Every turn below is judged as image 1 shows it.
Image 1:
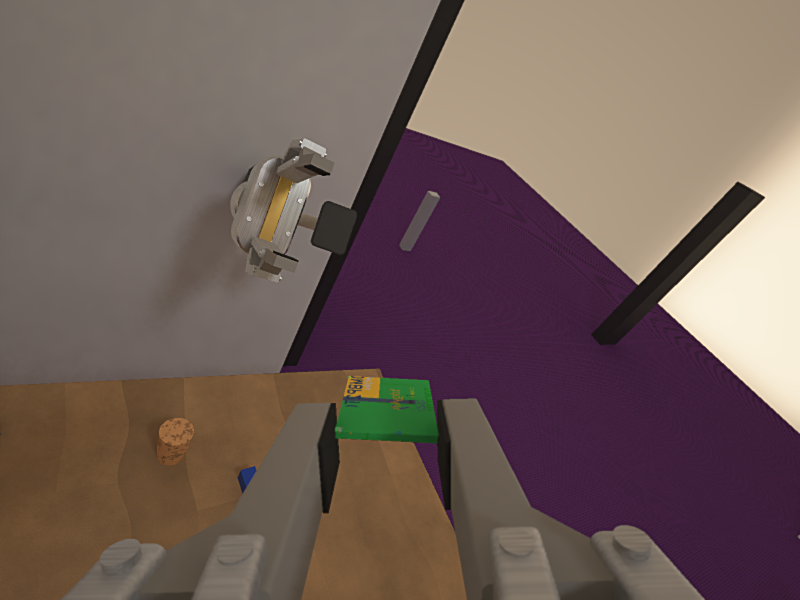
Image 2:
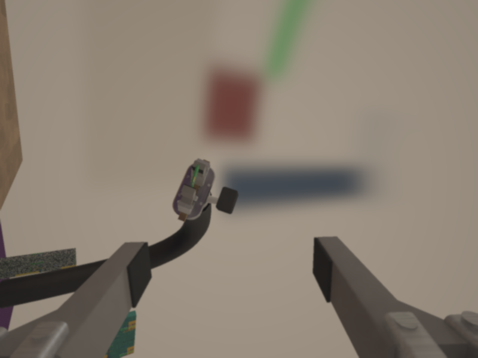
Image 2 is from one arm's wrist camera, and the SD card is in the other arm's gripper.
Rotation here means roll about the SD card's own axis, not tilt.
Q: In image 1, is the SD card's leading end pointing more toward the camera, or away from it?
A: away
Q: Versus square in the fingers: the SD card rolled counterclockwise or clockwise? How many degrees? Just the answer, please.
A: clockwise, 5°
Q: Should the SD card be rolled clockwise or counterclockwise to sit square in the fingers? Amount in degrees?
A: counterclockwise, 5°
